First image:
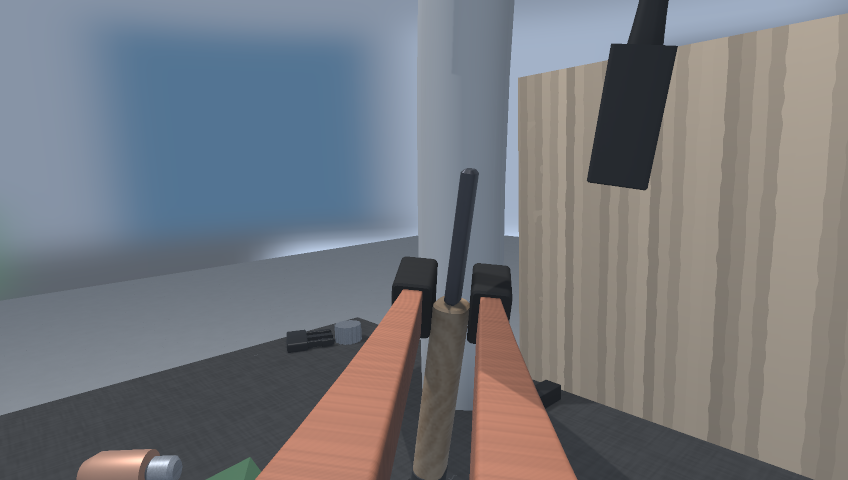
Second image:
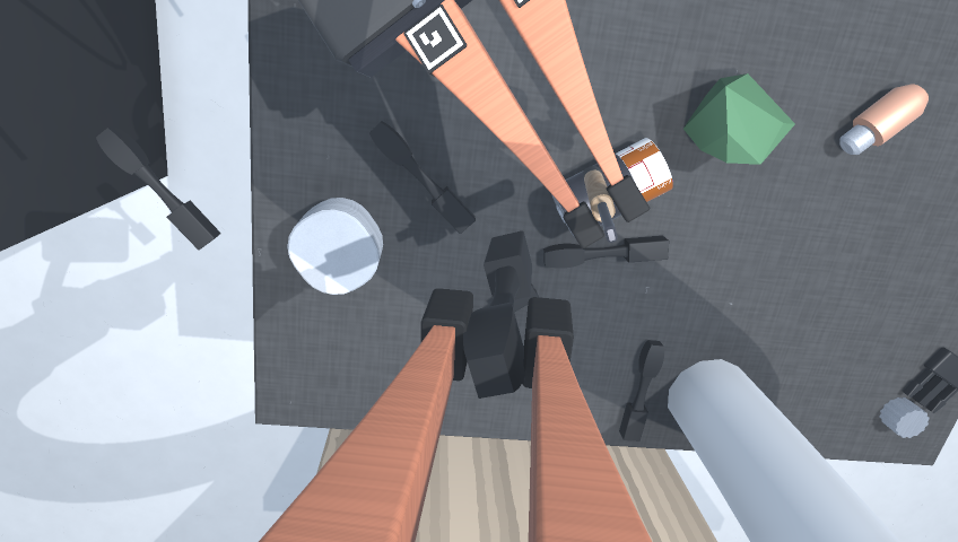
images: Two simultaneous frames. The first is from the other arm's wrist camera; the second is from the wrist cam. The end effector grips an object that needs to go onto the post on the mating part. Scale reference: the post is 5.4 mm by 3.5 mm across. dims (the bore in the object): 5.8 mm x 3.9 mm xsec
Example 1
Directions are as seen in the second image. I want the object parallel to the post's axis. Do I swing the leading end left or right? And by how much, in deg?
right, 1°

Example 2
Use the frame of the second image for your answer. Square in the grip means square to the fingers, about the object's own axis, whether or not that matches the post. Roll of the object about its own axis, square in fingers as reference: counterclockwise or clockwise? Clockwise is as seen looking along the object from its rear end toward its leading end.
counterclockwise

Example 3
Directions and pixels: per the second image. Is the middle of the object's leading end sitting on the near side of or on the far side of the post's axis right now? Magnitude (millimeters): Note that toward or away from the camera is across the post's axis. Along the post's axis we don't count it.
far side, 3.7 mm

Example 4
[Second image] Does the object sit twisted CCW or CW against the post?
It sits twisted 3° CW.

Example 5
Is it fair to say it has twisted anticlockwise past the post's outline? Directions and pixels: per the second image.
No
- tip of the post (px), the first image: [470, 169]
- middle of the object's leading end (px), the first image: [618, 182]
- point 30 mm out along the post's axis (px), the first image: [489, 27]
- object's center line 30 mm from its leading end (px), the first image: [650, 18]
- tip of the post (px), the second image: [611, 235]
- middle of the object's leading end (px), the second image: [511, 252]
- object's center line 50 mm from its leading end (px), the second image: [500, 317]
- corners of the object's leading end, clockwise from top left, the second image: [490, 237], [523, 230], [532, 266], [500, 273]
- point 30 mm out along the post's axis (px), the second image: [622, 268]
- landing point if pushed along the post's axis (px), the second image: [512, 249]
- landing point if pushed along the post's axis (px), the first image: [615, 195]

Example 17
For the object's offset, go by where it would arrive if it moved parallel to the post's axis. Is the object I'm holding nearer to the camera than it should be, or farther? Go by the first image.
It's nearer than it should be.
